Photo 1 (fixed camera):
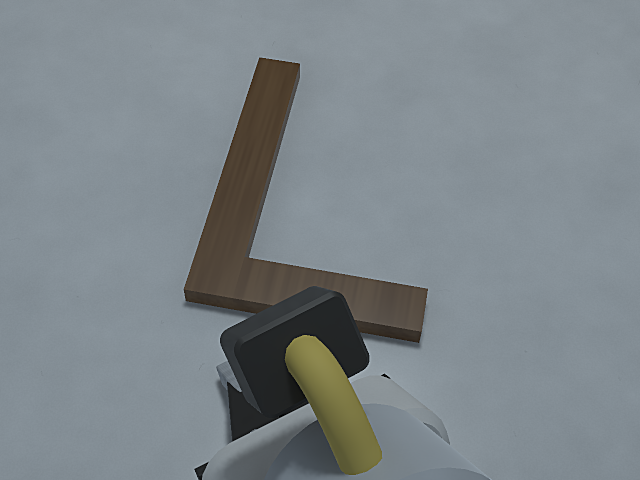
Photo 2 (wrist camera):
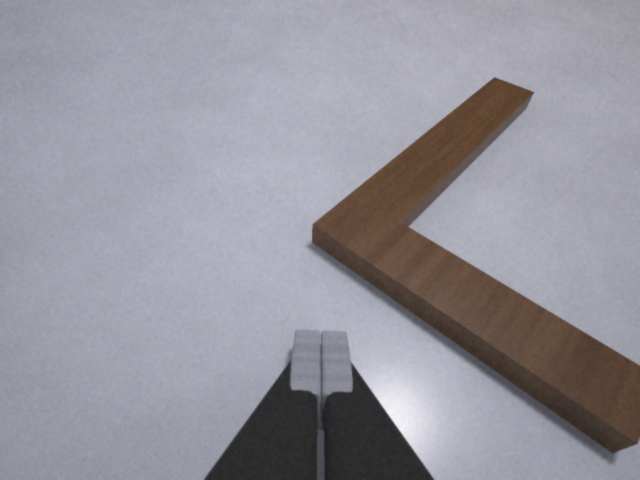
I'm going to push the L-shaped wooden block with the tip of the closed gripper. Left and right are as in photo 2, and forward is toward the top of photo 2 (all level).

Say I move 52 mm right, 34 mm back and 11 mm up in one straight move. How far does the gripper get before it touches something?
All the way

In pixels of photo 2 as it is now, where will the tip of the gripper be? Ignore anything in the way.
(525, 453)

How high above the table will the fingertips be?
17 mm
